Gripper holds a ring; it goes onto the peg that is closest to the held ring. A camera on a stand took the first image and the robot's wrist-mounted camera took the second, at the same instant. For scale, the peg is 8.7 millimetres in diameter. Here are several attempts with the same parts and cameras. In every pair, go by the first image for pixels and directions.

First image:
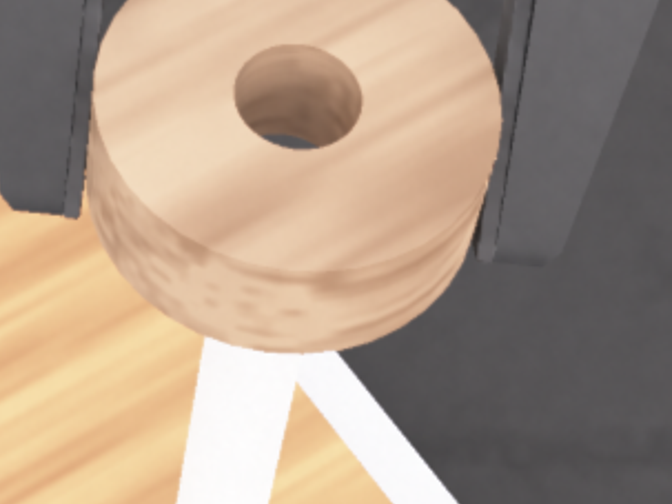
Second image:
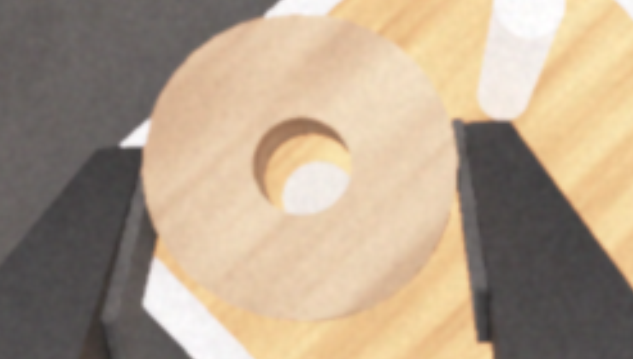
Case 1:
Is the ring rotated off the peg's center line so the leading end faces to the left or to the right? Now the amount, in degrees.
0 degrees
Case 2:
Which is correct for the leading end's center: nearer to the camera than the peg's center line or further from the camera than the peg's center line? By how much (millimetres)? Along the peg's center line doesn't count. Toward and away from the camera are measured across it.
0 mm
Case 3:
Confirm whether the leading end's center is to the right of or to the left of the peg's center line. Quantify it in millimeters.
0 mm
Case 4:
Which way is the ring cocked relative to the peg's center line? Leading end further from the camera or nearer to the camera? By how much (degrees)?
0 degrees

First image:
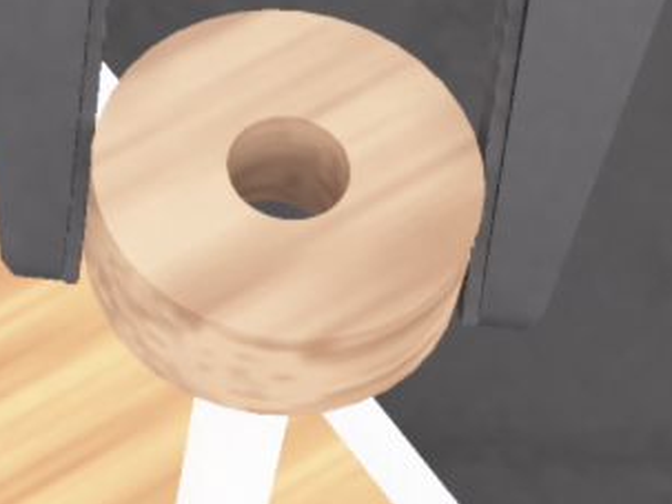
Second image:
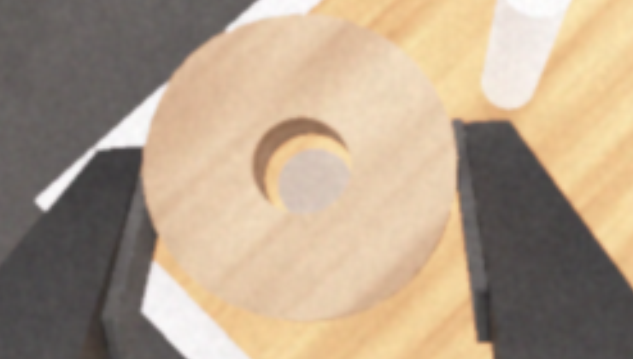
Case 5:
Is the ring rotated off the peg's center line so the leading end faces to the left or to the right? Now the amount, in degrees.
0 degrees
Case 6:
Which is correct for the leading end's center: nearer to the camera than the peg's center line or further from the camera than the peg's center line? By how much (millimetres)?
0 mm
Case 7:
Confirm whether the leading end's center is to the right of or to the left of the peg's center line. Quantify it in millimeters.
0 mm
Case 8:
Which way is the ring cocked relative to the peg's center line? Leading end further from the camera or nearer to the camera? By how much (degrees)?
0 degrees

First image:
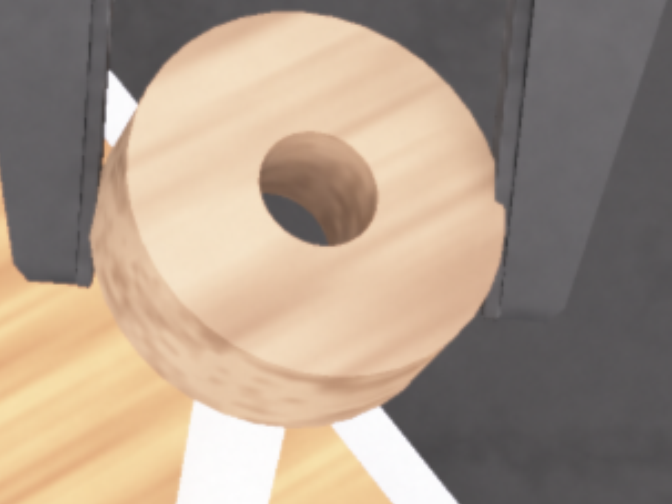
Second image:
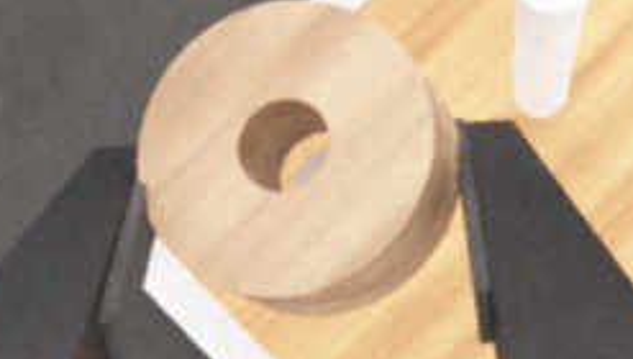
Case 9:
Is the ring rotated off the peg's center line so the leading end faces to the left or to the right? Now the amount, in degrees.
Left, 12 degrees
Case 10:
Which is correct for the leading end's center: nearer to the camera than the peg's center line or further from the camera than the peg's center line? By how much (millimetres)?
0 mm
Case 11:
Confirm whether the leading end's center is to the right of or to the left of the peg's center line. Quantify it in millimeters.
0 mm
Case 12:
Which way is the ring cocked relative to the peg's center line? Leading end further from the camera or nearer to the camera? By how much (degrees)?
Further, 6 degrees

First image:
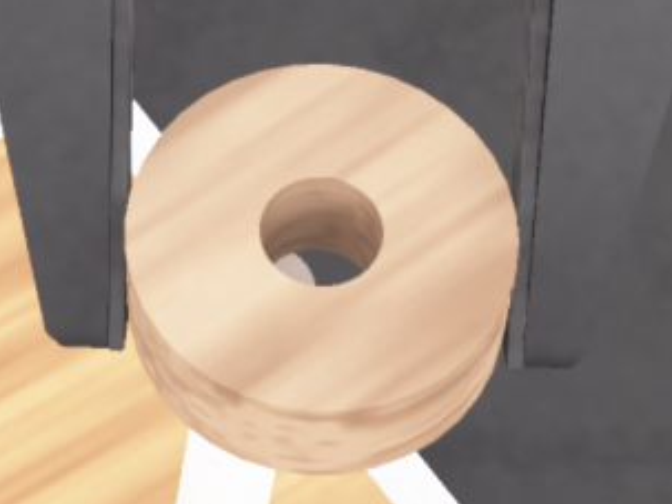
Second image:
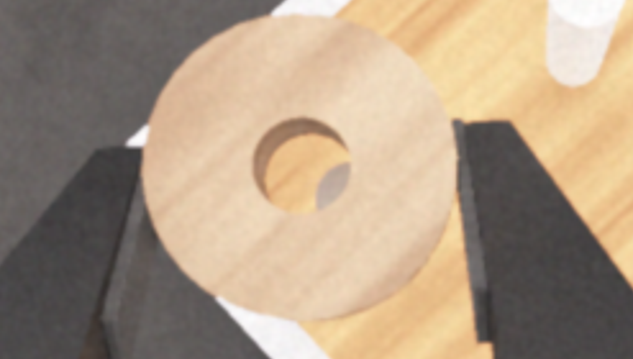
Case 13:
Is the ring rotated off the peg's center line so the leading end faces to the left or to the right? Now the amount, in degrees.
Right, 4 degrees
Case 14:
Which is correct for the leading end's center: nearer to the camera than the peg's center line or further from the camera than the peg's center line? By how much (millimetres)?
Nearer, 2 mm
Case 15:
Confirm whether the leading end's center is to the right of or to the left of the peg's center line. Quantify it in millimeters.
Right, 5 mm
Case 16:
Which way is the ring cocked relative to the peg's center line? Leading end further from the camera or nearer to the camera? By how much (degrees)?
Further, 5 degrees

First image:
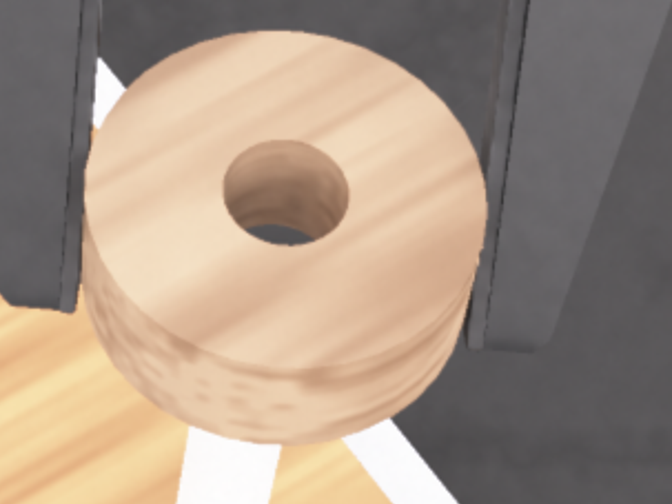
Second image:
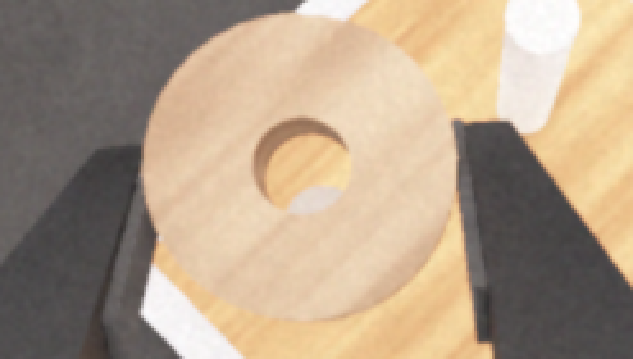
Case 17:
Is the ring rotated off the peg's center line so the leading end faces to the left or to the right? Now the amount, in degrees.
Right, 2 degrees
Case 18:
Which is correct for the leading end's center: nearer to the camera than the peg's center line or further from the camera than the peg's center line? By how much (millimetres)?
Nearer, 4 mm

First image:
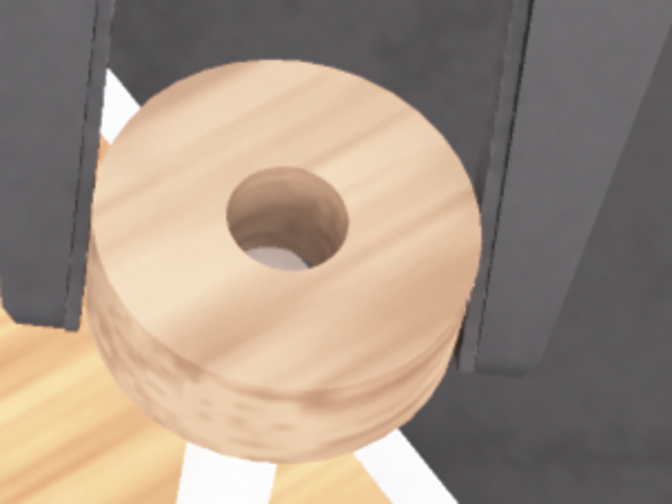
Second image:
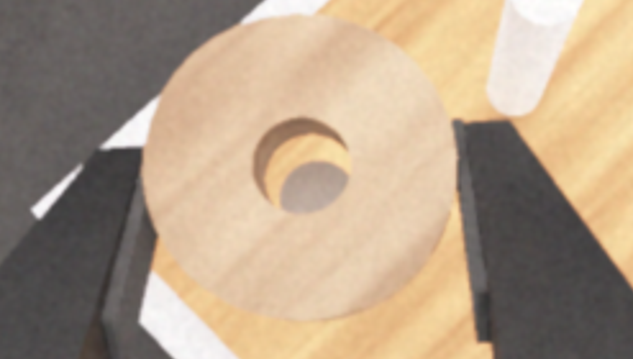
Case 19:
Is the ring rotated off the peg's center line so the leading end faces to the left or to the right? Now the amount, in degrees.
0 degrees
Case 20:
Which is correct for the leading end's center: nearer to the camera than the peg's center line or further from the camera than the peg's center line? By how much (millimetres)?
Nearer, 2 mm
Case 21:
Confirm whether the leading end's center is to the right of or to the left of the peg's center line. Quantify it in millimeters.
Right, 1 mm
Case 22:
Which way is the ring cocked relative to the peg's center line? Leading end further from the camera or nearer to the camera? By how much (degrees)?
0 degrees
